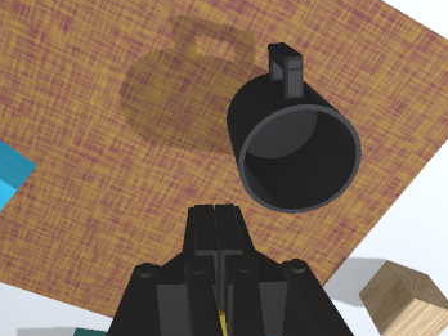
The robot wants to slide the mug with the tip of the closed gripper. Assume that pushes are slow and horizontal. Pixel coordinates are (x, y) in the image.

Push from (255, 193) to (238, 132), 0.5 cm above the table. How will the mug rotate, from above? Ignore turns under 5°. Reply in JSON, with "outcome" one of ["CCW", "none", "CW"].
{"outcome": "CW"}
